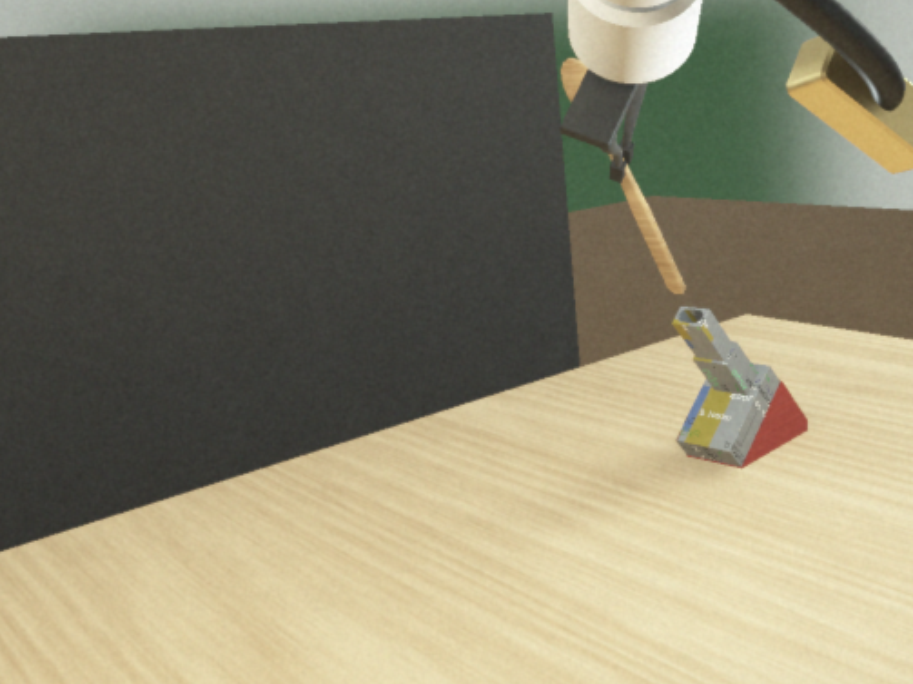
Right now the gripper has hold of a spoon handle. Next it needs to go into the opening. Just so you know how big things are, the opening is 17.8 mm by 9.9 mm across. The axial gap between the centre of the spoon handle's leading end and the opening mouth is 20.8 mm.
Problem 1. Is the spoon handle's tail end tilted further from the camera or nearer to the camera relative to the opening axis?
Further

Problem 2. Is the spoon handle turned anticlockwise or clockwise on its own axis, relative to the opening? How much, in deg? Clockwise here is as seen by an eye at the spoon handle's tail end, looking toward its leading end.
Can't tell exactly from this view: somewhere between 16° clockwise and 15° anticlockwise. I'd look again from closer, or from another side.

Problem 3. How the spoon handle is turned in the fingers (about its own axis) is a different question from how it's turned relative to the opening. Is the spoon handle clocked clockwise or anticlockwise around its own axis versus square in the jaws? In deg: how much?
Hard to tell from this view: somewhere between 16° clockwise and 15° anticlockwise. I'd look again from closer, or from another side.

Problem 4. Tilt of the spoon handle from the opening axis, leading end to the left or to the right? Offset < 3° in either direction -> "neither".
Left

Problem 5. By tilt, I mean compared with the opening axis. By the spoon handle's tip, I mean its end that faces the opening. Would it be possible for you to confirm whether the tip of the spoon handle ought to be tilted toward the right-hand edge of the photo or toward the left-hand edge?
It ought to be tilted toward the right-hand edge.
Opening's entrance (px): (690, 316)
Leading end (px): (678, 292)
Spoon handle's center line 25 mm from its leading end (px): (663, 260)
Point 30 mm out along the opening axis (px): (668, 285)
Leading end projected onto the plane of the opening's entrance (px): (693, 313)
